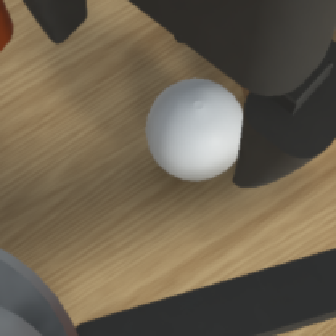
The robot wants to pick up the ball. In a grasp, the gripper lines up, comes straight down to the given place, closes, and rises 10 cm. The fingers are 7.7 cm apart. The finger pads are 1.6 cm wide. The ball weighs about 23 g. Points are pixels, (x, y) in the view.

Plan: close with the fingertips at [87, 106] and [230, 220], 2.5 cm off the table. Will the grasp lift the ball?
No.
